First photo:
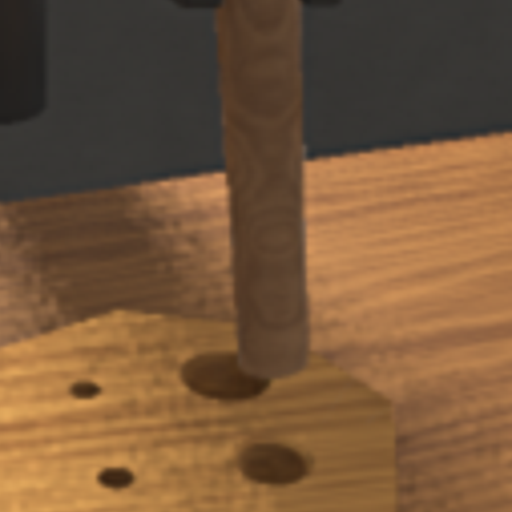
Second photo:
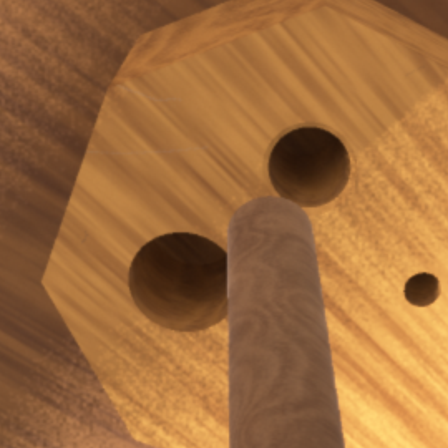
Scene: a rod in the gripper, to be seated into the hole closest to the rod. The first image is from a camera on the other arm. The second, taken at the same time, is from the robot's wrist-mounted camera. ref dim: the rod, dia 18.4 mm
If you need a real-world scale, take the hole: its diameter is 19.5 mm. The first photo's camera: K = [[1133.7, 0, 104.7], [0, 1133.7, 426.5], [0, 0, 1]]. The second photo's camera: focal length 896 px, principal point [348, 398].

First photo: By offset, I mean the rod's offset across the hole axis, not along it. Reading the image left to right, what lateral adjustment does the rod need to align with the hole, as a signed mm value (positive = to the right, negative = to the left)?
+2.8 mm
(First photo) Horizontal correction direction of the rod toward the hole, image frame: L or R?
R
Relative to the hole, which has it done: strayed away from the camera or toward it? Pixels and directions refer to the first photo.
away
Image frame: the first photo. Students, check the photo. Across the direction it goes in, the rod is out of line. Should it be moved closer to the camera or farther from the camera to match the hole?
Closer
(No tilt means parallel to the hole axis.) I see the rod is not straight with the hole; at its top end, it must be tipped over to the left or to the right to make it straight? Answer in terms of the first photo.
It must be tipped to the right.
